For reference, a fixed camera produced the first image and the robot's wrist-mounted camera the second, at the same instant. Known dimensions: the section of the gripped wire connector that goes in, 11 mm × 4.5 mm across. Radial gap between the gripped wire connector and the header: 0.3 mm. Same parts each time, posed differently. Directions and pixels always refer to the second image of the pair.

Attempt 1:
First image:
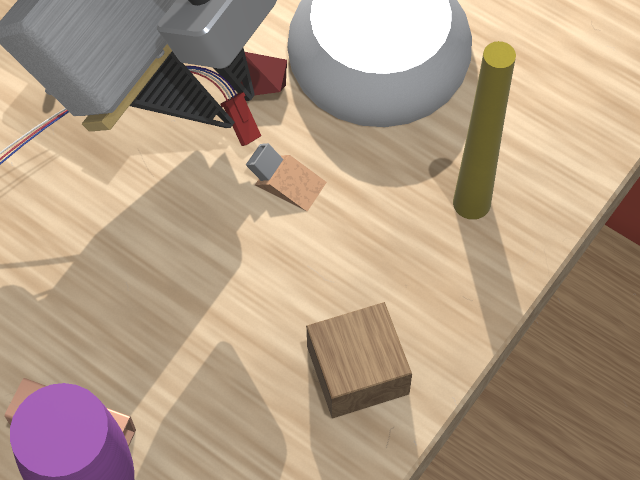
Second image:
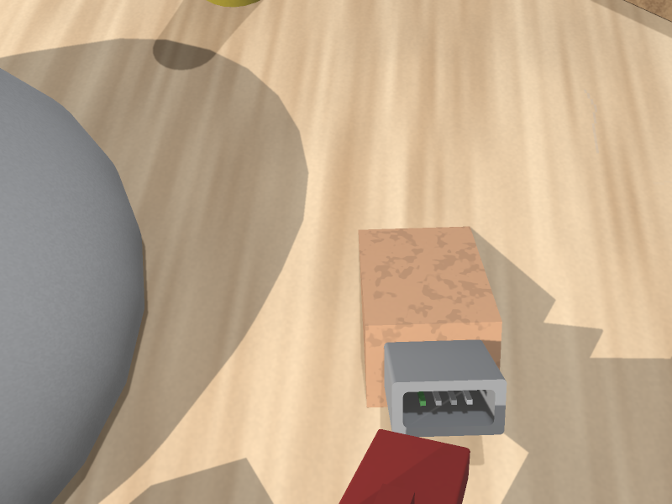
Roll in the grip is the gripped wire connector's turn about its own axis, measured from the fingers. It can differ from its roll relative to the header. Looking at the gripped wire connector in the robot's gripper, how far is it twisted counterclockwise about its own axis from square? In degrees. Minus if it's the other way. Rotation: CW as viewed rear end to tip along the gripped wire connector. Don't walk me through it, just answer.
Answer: 0
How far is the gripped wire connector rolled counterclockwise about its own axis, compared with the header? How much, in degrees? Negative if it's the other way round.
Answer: -2
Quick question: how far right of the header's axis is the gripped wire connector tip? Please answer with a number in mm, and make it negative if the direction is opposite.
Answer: -5
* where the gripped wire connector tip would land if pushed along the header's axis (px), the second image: (416, 427)
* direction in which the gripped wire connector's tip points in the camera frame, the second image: [0.36, -0.27, 0.89]

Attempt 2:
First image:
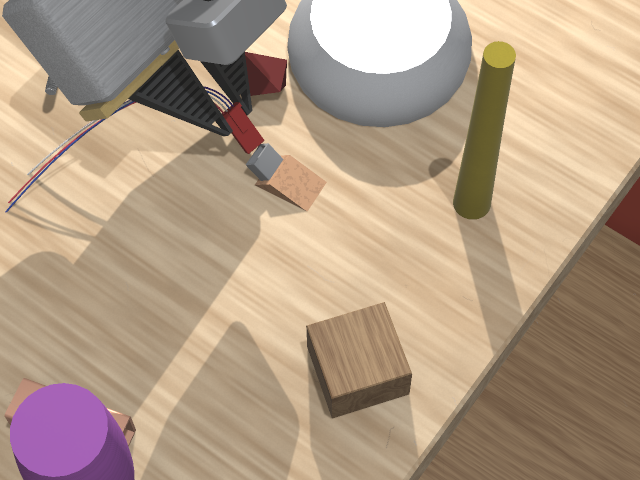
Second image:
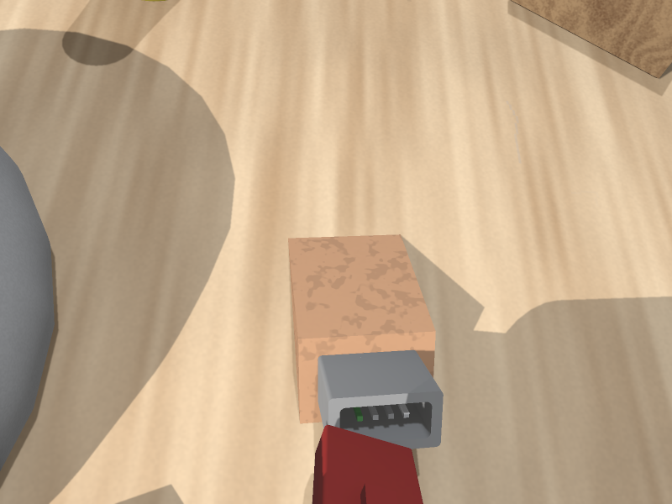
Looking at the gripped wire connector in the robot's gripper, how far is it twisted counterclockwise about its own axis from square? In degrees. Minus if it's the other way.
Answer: -18
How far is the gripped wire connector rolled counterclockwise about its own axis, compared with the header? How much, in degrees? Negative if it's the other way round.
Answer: -18
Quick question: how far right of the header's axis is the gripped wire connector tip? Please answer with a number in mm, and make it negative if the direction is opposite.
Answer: -4
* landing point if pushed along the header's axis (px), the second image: (360, 441)
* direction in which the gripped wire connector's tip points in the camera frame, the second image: [0.00, -0.26, 0.97]

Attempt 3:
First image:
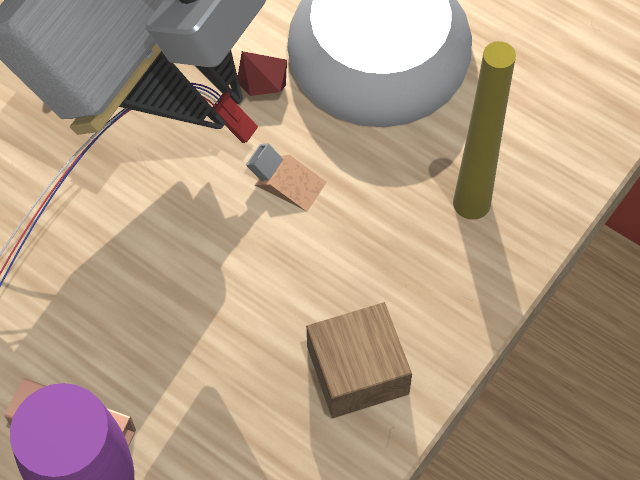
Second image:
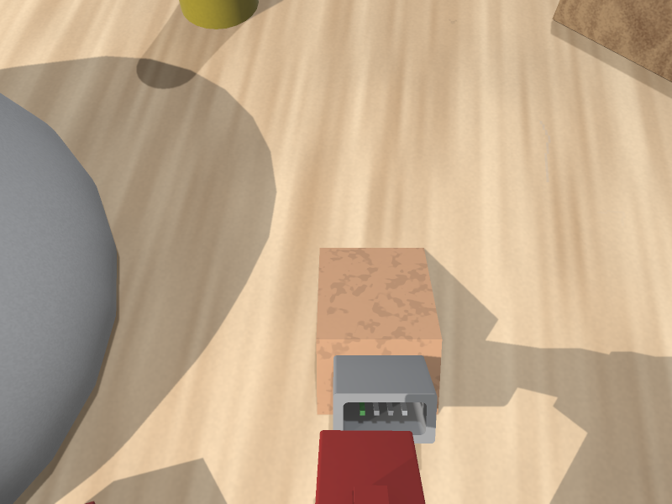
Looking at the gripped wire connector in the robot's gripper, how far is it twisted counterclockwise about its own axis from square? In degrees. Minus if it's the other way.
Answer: 0
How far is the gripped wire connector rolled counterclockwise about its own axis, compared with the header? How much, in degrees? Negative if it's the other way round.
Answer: 0
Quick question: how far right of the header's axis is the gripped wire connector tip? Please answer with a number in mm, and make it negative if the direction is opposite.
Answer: -3
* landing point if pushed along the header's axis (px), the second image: (361, 400)
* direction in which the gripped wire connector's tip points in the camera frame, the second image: [0.01, -0.31, 0.95]
